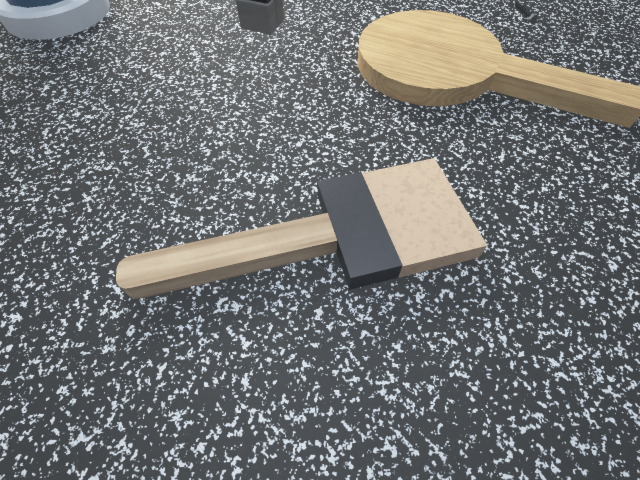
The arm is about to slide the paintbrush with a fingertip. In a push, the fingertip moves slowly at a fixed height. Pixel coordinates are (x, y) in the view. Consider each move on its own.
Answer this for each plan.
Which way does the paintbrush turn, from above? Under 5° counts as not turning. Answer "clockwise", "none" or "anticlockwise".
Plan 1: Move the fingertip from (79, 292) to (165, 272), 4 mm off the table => none
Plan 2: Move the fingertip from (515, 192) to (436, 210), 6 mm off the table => none
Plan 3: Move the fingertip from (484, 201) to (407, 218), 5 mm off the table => none
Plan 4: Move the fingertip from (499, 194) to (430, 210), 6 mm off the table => none
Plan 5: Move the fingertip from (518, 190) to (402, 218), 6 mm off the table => none
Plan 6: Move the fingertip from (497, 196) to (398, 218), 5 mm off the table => none
